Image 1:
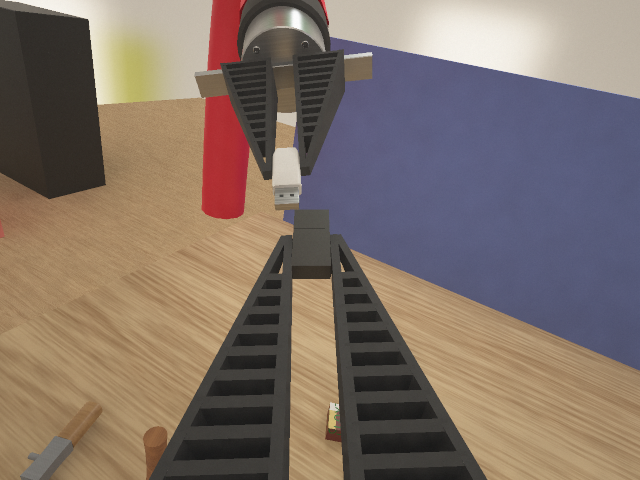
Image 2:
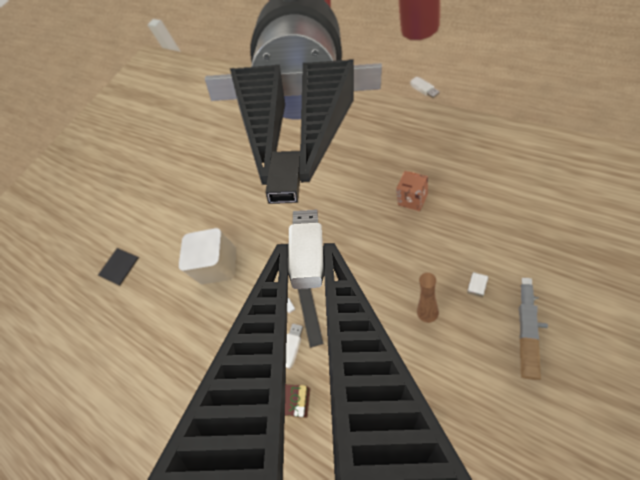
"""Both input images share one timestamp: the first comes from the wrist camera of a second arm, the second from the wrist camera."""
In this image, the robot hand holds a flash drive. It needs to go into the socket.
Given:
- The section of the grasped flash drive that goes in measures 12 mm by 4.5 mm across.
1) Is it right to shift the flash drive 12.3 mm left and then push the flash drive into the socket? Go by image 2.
Not yet. Swing the flash drive's tail end 2° left and 5° farther from the camera, pivoting on its leading end. Then make that move, and slide it straight in.
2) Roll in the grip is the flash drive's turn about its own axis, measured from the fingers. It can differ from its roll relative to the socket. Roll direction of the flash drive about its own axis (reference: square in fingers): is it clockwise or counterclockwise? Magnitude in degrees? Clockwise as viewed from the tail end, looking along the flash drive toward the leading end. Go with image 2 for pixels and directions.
counterclockwise, 4°
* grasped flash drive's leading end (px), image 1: [287, 206]
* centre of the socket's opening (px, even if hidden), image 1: [311, 216]
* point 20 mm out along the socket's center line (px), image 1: [312, 190]
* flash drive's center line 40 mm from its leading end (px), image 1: [286, 157]
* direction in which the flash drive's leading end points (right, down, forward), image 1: [0.07, 0.74, -0.67]
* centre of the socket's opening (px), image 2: [281, 197]
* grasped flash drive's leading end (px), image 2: [305, 213]
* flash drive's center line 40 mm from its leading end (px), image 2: [306, 274]
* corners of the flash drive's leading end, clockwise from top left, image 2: [292, 210], [317, 209], [318, 216], [293, 218]
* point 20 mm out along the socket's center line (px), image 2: [278, 225]
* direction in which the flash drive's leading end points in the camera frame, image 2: [-0.04, -0.67, 0.74]
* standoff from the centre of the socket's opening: 10.1 mm
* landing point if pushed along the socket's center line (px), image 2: [306, 200]
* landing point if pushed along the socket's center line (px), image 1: [286, 220]
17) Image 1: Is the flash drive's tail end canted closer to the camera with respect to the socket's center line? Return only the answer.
yes
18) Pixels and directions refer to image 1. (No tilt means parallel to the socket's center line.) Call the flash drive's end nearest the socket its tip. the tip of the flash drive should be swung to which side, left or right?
left
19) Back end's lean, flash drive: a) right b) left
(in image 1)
b
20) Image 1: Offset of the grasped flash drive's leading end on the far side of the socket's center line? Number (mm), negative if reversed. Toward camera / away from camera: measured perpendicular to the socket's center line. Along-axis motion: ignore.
3.2
